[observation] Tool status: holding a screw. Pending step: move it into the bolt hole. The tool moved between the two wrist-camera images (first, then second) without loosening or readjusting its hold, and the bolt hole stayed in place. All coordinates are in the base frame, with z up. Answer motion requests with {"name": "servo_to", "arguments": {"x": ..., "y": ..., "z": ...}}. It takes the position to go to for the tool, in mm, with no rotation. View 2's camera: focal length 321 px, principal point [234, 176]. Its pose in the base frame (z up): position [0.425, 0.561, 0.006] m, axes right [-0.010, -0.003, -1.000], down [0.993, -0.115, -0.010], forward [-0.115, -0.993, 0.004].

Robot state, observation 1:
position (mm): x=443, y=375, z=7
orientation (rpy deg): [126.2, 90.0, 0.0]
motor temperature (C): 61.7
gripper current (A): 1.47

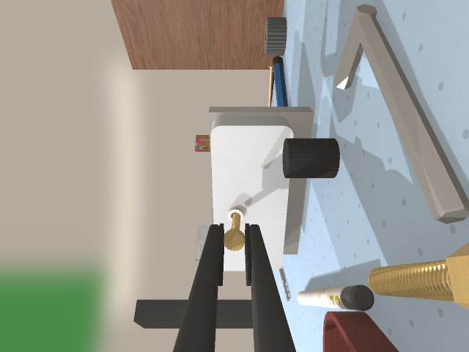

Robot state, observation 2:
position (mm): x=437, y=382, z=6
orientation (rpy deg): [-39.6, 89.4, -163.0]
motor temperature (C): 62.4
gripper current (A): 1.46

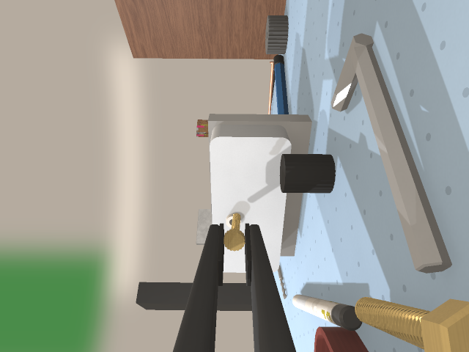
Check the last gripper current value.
1.46 A

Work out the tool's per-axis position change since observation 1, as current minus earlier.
x=-6, y=7, z=-1

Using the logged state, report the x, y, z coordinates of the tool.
x=437, y=382, z=6
